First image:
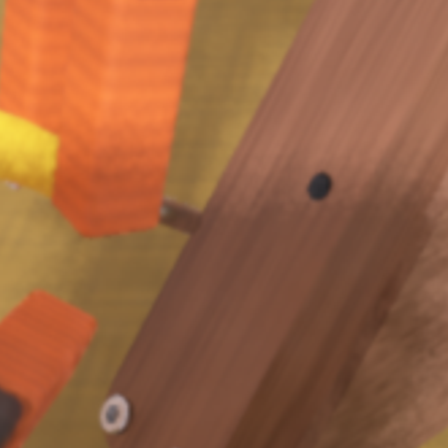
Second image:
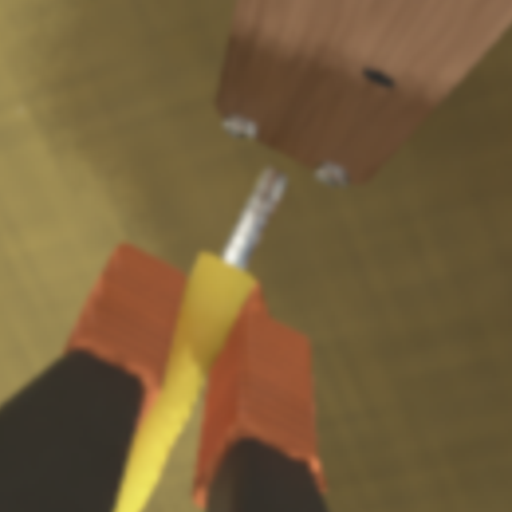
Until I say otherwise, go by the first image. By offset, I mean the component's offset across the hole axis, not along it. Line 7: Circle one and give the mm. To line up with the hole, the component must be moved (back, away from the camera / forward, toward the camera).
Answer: Forward, toward the camera, 7 mm
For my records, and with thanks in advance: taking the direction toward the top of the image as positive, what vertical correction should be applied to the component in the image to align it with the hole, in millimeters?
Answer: +12 mm
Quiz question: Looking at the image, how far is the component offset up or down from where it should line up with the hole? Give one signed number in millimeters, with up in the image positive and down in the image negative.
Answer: -12 mm
